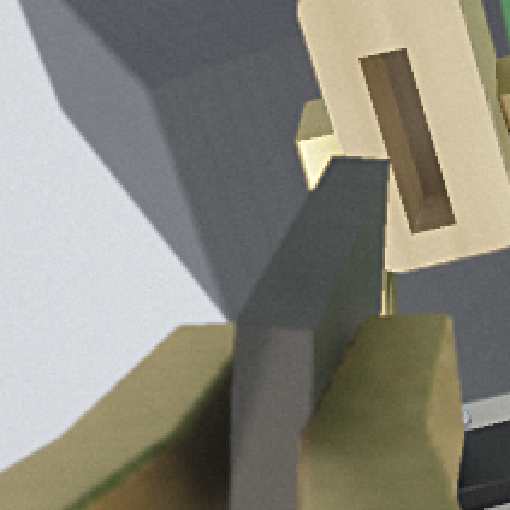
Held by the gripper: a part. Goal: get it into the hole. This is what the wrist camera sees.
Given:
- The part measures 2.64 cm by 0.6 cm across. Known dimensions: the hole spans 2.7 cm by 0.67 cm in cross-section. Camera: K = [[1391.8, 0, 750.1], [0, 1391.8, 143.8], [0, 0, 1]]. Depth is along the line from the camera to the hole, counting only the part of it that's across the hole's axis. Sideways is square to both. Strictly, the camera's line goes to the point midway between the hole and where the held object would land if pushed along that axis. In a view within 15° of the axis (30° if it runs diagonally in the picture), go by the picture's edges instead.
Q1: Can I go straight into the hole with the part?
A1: Not yet. Roll the part 19° counterclockwise, as seen from its tail end. Then push it straight in.
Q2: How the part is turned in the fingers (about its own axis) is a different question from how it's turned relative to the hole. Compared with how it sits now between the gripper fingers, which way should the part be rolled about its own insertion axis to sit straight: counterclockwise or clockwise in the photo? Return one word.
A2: counterclockwise
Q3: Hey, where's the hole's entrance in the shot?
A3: [408, 142]
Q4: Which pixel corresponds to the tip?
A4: [355, 271]
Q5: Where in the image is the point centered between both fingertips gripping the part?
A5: [321, 382]
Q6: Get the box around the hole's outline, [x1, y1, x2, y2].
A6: [358, 47, 456, 234]
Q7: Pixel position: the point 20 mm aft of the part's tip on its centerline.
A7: [323, 349]
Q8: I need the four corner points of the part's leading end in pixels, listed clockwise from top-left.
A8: [332, 154], [390, 158], [378, 383], [322, 380]
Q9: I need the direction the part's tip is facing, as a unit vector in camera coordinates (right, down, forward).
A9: [-0.12, -0.28, 0.95]
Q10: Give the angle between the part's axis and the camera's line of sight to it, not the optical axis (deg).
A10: 23
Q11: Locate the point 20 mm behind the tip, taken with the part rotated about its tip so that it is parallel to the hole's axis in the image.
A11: [323, 349]
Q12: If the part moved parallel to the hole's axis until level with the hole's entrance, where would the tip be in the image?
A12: [408, 142]
